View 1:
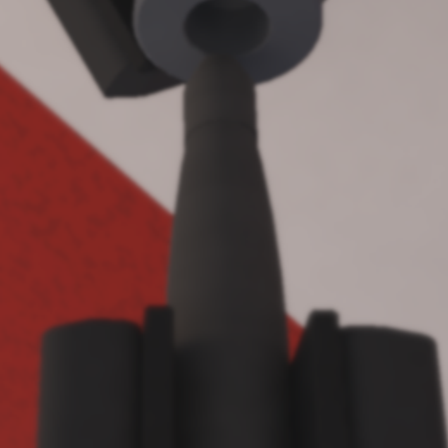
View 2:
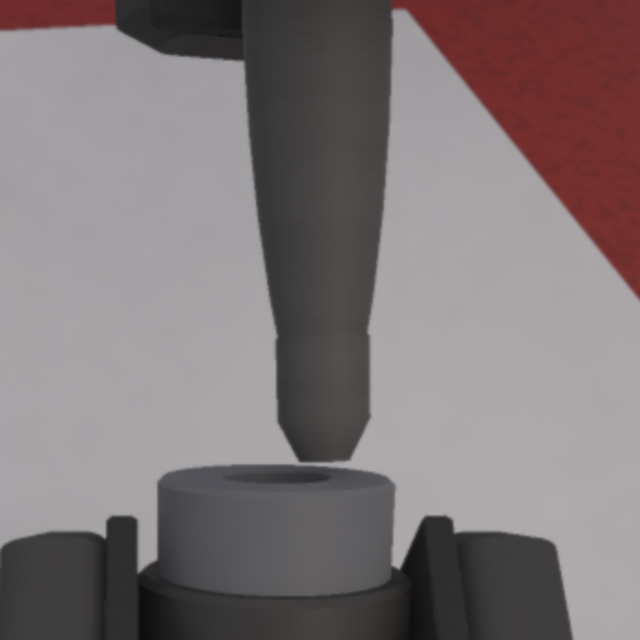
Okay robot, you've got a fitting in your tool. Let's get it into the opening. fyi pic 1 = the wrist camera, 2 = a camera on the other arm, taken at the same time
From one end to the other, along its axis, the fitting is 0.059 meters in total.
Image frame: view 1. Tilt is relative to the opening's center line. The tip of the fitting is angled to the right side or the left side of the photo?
It is angled to the left side.
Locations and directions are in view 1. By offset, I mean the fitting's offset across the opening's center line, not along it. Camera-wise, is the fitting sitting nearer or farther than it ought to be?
farther
